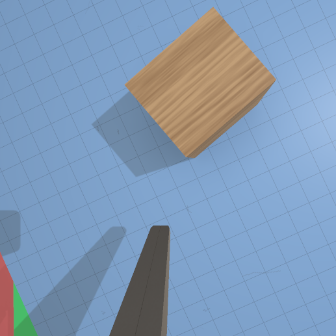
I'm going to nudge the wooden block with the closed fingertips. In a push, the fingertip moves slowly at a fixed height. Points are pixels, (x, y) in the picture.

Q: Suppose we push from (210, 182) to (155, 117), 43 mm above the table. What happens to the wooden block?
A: It slides, and turns clockwise by about 30° (seen from above).
